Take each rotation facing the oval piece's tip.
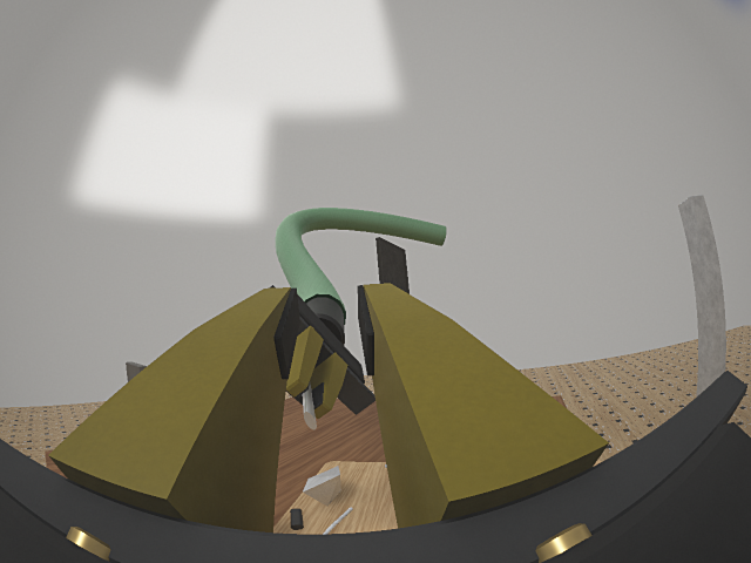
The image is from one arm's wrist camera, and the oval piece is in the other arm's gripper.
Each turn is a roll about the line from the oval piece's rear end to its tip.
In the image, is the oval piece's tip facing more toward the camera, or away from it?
toward
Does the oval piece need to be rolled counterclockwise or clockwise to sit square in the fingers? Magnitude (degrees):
19° counterclockwise
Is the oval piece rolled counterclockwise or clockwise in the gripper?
clockwise
